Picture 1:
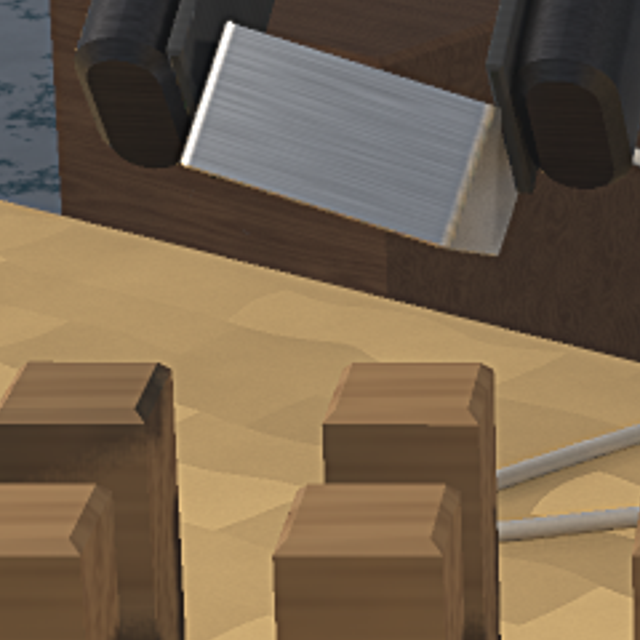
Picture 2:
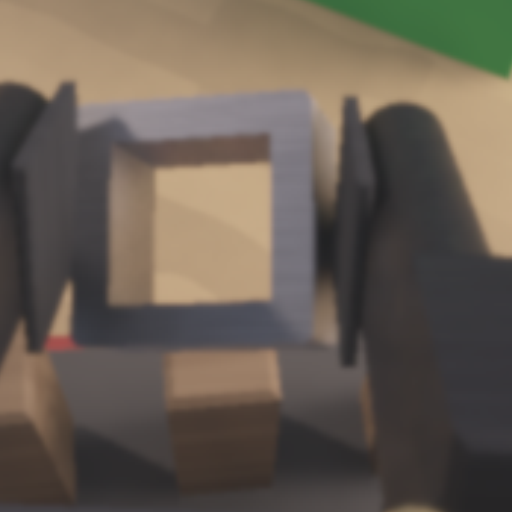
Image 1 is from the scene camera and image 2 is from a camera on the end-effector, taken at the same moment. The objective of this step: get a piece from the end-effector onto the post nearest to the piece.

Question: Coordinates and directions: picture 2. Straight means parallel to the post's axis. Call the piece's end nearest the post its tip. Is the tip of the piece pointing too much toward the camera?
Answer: No
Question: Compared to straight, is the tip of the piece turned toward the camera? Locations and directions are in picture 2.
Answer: No
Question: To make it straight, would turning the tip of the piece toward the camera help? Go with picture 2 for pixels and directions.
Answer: Yes
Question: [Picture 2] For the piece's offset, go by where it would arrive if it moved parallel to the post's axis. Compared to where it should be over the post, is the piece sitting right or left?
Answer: right
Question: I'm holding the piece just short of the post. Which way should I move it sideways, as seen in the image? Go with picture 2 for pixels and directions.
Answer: Left.
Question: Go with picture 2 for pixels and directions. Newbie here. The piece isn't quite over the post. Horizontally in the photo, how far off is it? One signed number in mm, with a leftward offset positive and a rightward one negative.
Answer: -1.4 mm
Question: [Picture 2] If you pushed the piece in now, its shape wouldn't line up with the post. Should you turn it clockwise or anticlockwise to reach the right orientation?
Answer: Turn it anticlockwise.
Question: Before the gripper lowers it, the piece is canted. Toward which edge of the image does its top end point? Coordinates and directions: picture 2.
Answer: Left
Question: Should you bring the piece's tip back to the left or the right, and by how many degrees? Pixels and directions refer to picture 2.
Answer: The left, 16°
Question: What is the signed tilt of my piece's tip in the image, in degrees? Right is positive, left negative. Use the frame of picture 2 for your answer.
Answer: 16°
